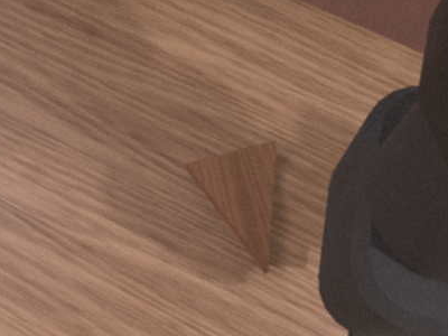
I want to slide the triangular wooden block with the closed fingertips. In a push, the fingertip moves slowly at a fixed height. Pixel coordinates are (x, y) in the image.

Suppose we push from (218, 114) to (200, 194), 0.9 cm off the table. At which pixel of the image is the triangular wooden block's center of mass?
(242, 193)

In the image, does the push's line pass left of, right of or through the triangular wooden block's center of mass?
Left of it

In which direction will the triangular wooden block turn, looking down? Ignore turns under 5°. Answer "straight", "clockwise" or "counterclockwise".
counterclockwise
